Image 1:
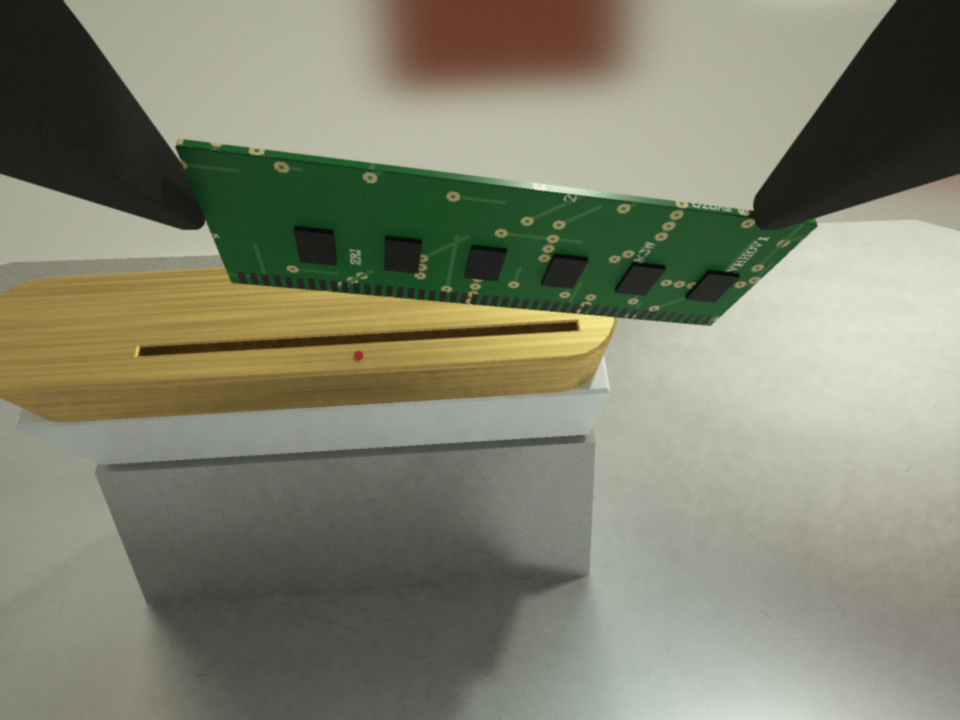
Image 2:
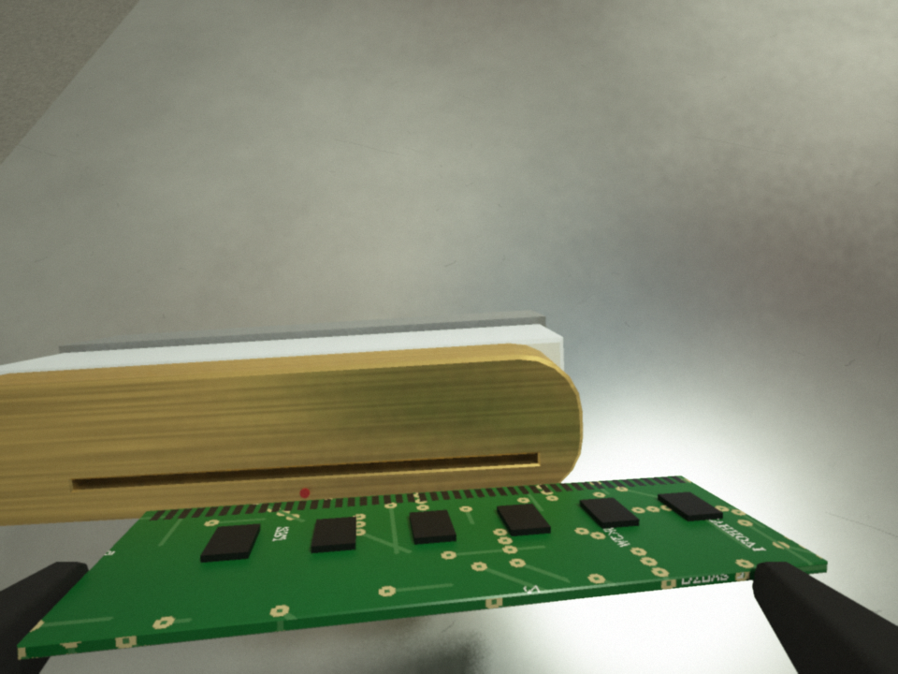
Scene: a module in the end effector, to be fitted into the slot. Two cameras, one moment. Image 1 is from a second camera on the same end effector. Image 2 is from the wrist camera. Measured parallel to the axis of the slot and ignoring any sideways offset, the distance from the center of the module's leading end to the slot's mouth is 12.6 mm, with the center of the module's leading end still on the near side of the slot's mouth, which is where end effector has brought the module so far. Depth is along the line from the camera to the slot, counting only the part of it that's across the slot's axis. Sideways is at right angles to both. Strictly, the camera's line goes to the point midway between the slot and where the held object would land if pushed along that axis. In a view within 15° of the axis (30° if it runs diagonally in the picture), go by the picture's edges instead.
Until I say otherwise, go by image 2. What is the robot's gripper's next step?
Swing the module's back end 9° to the left and 5° further from the camera, pivoting on its leading end. Turn it 4° anticlockwise, as seen from its back end. Shift the module 24.9 mm to the left and 11.6 mm further from the camera. Then push it straight in.
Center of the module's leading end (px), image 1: [486, 303]
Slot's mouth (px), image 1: [359, 338]
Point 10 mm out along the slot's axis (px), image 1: [349, 314]
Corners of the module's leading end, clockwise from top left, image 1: [247, 277], [697, 319], [699, 325], [245, 284]
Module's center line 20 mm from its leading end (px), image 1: [508, 237]
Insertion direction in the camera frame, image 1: [0.01, 0.43, 0.90]
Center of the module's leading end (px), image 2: [436, 495]
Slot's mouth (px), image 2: [303, 472]
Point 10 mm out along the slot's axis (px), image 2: [287, 493]
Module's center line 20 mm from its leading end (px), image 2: [457, 553]
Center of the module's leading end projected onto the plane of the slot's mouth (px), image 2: [438, 468]
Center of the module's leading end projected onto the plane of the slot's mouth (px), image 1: [486, 333]
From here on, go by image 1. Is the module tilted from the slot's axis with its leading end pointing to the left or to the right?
Left
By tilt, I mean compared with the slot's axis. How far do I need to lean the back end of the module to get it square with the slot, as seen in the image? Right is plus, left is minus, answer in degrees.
-10°
